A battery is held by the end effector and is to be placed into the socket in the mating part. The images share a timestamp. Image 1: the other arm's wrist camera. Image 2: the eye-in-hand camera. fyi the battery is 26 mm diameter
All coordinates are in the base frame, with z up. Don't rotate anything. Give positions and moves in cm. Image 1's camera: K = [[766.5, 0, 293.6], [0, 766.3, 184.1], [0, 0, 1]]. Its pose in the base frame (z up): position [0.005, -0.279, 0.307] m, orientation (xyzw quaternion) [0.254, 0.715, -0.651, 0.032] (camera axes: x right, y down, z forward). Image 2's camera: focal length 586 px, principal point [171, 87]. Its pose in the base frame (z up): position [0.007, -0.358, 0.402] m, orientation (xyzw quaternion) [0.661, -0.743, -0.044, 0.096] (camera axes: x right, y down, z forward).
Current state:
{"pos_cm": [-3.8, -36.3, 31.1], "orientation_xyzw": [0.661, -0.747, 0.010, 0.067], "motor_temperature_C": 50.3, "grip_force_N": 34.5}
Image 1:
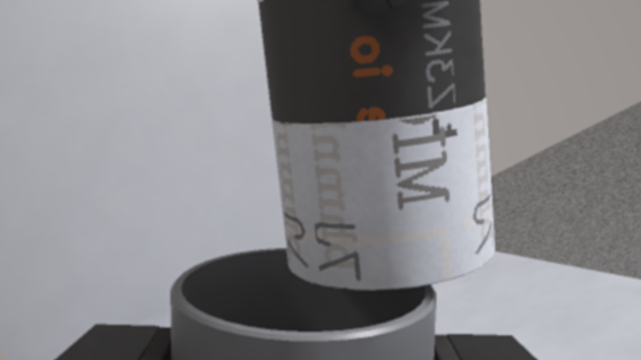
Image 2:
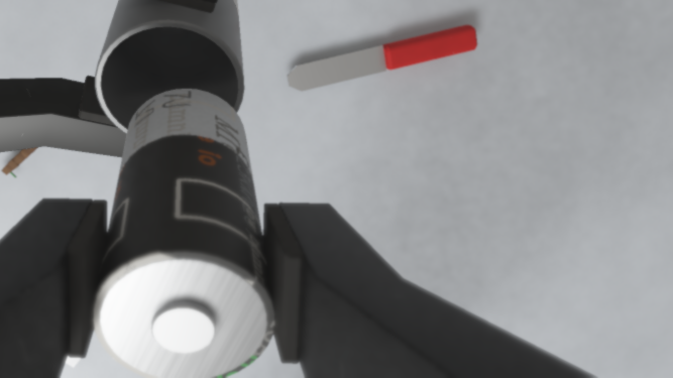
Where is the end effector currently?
[-3.8, -36.3, 31.1]
